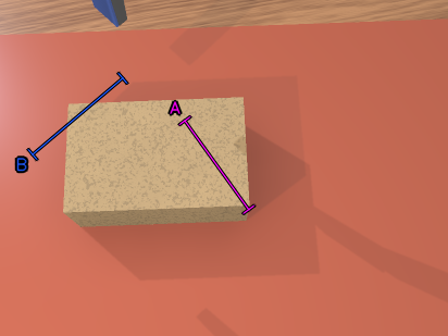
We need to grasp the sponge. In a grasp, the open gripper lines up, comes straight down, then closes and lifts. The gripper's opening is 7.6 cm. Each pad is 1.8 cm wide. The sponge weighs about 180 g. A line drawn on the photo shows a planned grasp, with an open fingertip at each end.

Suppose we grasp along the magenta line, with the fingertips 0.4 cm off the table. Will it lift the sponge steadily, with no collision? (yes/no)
no
